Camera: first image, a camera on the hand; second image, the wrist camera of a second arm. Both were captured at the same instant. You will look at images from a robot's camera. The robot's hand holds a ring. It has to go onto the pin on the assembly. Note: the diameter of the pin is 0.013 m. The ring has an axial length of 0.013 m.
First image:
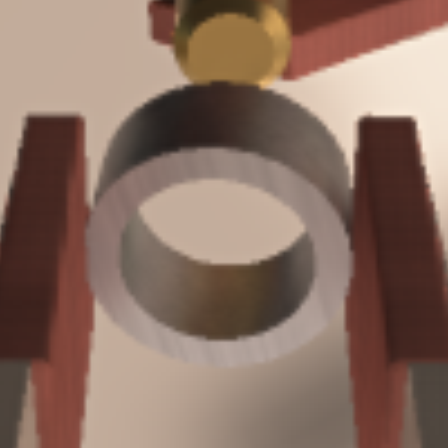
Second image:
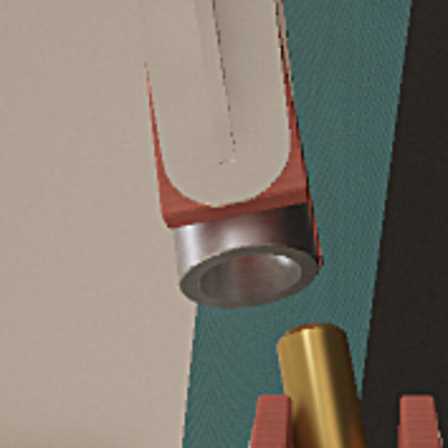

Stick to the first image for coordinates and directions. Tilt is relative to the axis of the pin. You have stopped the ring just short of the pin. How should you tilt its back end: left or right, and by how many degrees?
Right, 3°

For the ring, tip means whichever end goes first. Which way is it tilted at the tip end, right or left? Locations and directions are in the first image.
right

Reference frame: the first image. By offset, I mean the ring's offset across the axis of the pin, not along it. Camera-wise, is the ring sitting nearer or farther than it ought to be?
farther

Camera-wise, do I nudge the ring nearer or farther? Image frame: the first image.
nearer
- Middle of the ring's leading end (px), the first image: (225, 189)
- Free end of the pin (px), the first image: (231, 53)
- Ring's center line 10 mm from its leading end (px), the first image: (219, 244)
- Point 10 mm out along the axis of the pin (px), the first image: (229, 99)
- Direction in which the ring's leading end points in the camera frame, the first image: [0.04, -0.56, 0.82]
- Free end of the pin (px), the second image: (310, 331)
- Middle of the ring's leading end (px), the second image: (249, 279)
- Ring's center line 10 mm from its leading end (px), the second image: (243, 233)
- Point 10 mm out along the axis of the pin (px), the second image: (301, 282)
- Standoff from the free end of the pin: 12.7 mm
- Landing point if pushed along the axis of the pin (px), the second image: (259, 341)
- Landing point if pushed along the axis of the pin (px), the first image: (228, 127)
